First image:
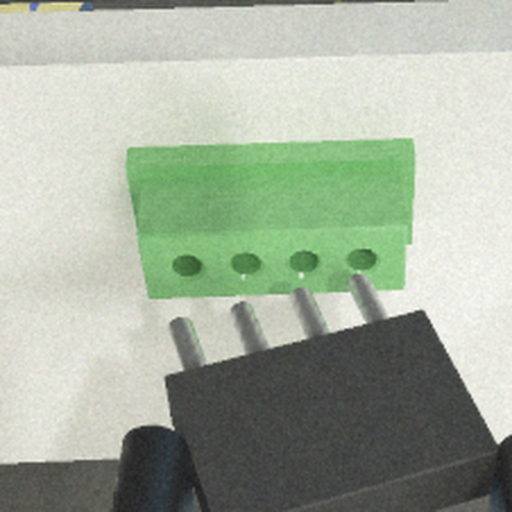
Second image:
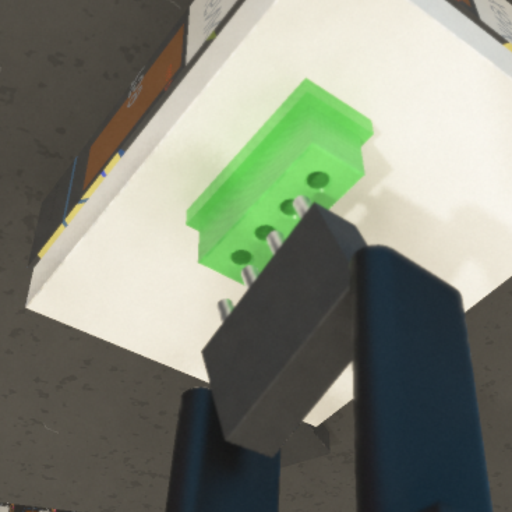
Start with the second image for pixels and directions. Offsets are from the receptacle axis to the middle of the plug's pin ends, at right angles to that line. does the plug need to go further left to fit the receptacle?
no
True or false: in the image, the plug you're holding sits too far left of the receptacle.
True
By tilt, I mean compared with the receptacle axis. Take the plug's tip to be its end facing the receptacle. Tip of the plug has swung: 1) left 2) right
1
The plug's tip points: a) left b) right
a
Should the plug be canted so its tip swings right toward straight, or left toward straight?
Right
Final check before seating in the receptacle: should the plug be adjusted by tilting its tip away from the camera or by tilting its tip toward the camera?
It should be adjusted by tilting its tip 12.7° toward the camera.
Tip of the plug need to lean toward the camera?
Yes
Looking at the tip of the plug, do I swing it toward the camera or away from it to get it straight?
Toward
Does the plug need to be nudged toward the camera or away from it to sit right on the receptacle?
Away from it
